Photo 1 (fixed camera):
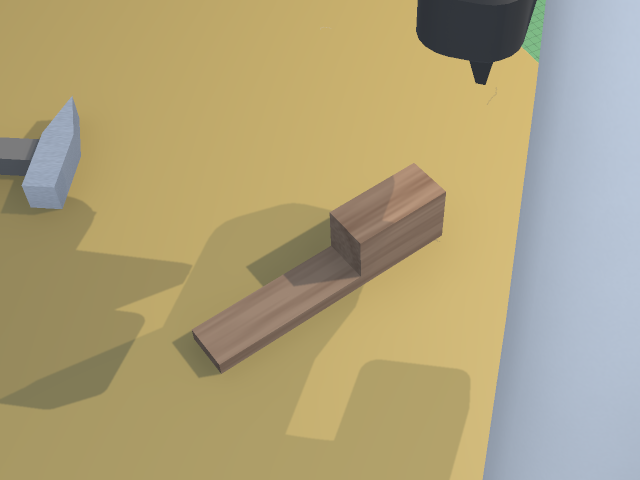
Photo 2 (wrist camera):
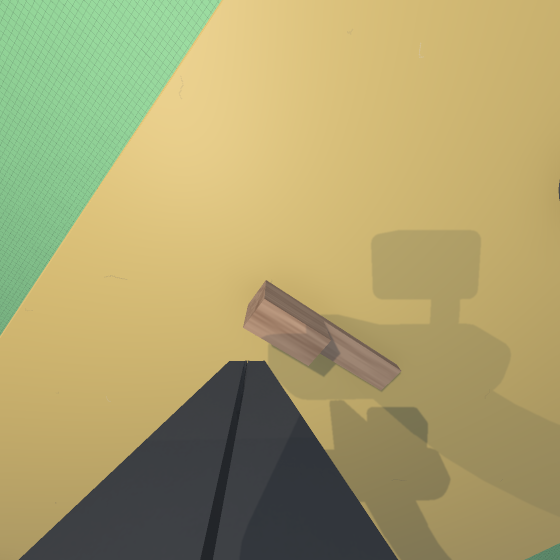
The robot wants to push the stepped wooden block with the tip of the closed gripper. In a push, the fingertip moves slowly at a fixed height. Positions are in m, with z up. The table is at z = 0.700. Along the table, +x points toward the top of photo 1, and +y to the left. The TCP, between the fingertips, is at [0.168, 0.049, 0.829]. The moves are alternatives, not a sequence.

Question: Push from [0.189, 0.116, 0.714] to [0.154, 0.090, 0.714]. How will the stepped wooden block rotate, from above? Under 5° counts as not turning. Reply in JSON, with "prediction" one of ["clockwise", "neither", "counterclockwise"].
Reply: {"prediction": "clockwise"}

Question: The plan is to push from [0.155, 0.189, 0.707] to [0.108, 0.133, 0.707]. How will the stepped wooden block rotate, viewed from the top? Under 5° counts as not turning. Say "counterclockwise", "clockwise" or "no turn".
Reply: counterclockwise

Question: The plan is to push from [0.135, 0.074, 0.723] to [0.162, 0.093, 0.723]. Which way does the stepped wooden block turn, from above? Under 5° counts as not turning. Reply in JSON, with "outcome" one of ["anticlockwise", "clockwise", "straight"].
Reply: {"outcome": "anticlockwise"}

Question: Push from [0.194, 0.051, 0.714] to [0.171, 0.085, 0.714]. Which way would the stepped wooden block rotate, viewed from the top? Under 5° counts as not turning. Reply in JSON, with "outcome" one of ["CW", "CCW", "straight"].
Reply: {"outcome": "straight"}

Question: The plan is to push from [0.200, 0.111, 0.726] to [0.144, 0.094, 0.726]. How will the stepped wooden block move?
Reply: It slides, and turns clockwise by about 25° (seen from above).

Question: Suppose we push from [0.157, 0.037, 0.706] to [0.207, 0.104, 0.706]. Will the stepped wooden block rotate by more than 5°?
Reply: Yes.
